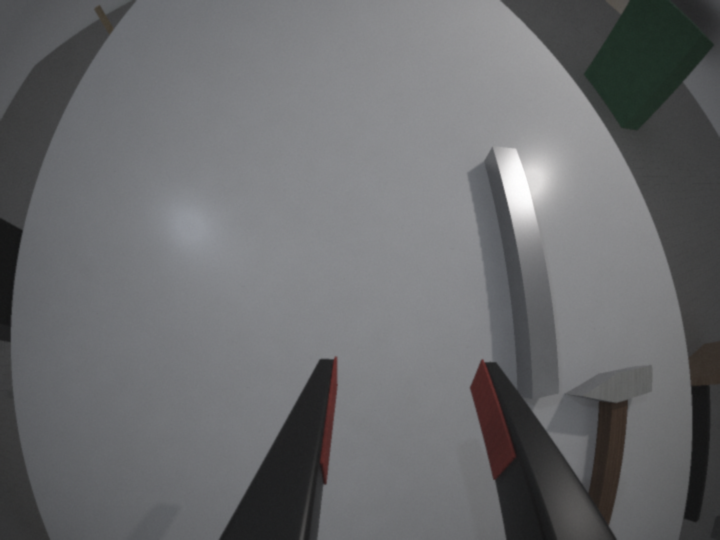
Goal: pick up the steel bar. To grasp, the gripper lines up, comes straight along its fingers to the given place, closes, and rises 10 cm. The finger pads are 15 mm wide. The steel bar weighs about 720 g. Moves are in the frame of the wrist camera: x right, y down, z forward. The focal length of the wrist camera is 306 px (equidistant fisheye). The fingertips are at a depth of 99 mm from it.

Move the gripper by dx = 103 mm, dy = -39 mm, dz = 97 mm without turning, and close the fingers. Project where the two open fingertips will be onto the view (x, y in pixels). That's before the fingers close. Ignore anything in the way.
(499, 263) and (554, 267)

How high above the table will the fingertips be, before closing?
16 mm

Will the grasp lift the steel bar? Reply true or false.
true

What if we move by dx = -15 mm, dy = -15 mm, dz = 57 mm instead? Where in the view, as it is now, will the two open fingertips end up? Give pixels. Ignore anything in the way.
(316, 307) and (409, 312)

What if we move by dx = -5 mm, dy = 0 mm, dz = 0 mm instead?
(322, 371) and (461, 375)
